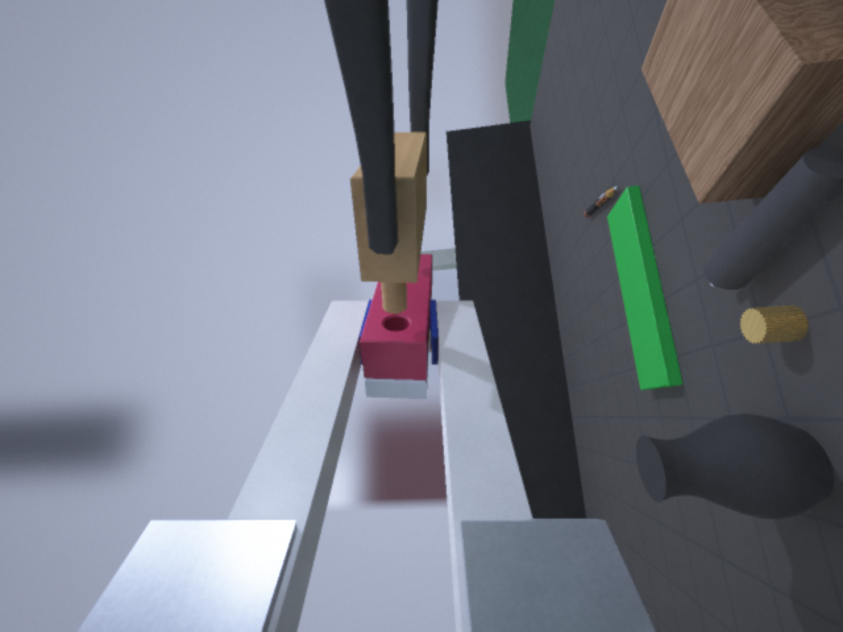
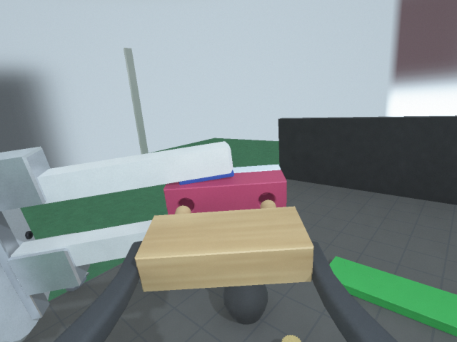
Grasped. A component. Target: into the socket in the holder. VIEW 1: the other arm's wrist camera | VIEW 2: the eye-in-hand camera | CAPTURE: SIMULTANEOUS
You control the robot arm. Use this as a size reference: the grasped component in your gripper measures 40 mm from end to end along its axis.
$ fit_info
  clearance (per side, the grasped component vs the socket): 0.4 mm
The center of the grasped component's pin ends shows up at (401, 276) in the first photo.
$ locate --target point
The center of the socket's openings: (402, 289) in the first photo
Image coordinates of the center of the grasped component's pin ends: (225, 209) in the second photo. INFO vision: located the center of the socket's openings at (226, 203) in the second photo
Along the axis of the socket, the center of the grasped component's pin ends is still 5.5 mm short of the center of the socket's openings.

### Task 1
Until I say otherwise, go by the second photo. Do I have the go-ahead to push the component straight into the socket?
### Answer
Yes. It's lined up and straight, so slide it straight in.
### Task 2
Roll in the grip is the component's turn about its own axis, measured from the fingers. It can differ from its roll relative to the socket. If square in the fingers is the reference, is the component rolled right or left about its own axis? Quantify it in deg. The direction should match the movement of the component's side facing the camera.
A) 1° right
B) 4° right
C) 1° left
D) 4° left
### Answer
D
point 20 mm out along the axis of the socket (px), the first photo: (400, 235)
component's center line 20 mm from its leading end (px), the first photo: (399, 219)
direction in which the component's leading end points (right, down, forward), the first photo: [0.01, 0.83, 0.56]
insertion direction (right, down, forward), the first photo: [0.01, 0.83, 0.56]
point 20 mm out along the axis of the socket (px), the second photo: (226, 226)
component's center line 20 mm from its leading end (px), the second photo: (225, 234)
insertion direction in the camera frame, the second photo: [-0.01, -0.38, 0.93]
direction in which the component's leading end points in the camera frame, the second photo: [-0.01, -0.38, 0.93]
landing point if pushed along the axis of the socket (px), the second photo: (225, 203)
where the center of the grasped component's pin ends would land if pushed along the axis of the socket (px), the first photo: (402, 290)
